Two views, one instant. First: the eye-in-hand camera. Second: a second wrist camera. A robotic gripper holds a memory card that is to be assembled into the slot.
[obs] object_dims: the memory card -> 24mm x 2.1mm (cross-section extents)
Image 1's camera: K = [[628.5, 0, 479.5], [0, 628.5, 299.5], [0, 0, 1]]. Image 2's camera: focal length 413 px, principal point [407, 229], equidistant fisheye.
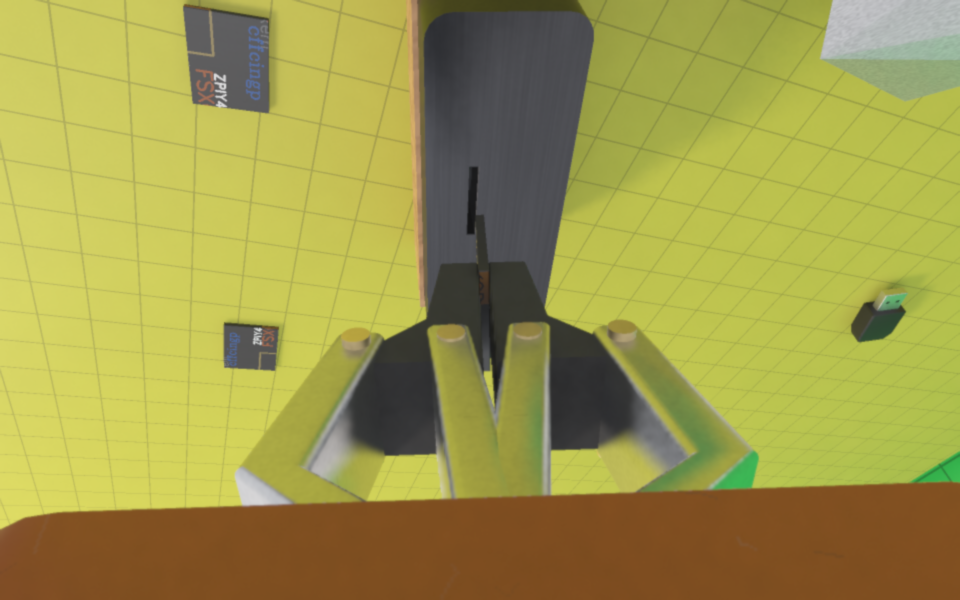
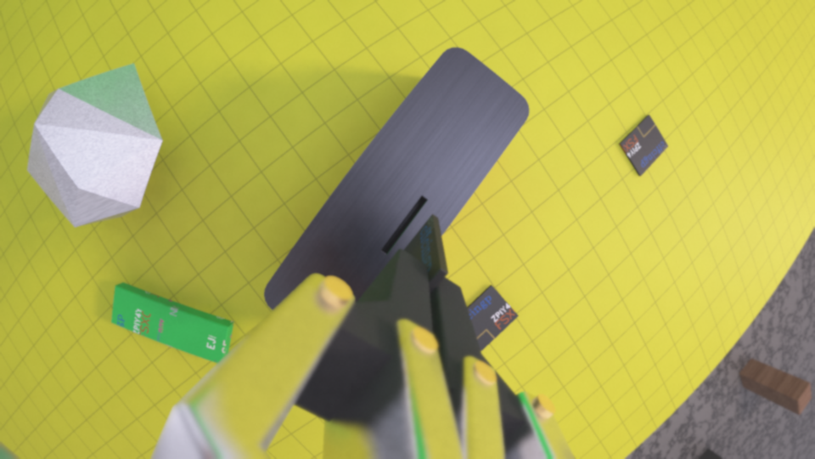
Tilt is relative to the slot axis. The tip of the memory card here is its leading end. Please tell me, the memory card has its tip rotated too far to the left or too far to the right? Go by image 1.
Too far to the right.
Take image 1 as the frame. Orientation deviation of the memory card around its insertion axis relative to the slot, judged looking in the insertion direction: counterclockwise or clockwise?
counterclockwise
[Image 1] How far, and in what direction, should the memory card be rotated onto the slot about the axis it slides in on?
2 degrees clockwise
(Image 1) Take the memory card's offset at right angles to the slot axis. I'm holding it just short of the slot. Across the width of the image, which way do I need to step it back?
To the right.
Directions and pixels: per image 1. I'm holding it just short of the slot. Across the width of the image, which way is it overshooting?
To the left.
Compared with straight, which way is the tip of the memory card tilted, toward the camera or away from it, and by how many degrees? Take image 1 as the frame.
Away from the camera, 20°
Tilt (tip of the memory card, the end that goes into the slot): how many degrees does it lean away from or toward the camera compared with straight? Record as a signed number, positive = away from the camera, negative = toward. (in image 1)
20°
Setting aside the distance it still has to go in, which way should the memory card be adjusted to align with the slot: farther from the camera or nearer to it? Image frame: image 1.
Farther
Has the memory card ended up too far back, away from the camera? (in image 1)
No
